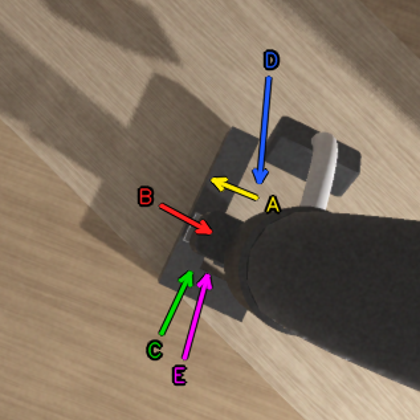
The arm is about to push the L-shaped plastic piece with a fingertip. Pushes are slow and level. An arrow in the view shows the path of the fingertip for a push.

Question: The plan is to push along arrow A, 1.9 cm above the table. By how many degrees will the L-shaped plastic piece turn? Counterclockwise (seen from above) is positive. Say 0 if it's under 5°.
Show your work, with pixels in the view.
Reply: The push goes from [256, 197] to [213, 180].
In the view, it goes mostly left.
The center of mass is at [209, 232].
The push's line passes above the center of mass.
Pushing left, above the center of mass, turns it counterclockwise.
Answer: 21
